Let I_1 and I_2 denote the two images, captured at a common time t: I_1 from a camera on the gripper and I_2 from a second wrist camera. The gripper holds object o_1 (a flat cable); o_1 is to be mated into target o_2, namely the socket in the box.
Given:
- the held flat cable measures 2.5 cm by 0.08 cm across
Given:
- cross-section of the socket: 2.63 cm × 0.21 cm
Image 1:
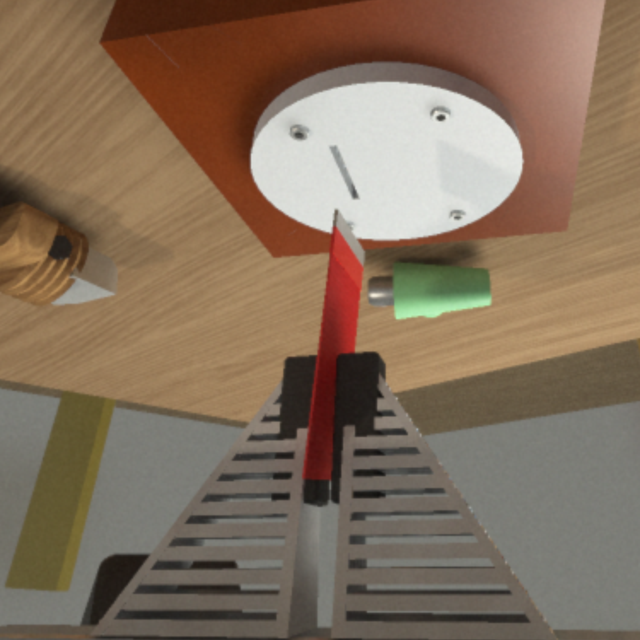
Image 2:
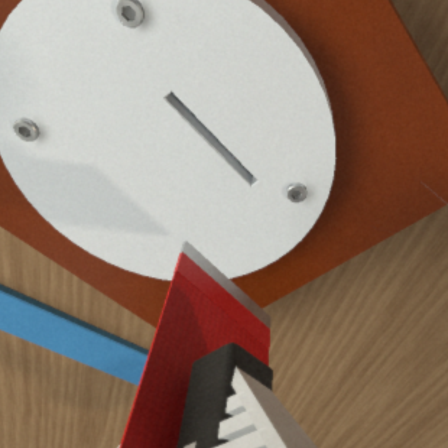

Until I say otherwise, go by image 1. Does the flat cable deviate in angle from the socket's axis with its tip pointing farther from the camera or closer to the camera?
Closer
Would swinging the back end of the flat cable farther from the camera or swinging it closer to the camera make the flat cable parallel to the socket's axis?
Closer
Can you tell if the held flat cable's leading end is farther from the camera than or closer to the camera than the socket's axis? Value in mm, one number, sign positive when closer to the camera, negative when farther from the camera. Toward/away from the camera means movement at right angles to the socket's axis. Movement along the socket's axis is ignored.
+16.5
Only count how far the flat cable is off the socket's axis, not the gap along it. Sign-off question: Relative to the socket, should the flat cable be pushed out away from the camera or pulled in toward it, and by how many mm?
Out away from the camera, 16.5 mm
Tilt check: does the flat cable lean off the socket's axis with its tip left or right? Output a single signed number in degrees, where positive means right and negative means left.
+3.7
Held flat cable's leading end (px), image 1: (351, 232)
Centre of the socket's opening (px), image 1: (344, 174)
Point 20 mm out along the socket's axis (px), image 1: (342, 237)
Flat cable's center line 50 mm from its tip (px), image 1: (325, 473)
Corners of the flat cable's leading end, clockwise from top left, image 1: (335, 209), (338, 209), (364, 251), (361, 251)
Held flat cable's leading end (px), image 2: (229, 281)
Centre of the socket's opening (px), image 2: (214, 142)
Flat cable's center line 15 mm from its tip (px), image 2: (222, 331)
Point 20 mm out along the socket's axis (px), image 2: (201, 193)
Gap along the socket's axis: 27.5 mm
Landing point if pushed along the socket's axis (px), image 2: (240, 203)
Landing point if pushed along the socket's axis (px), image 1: (354, 138)
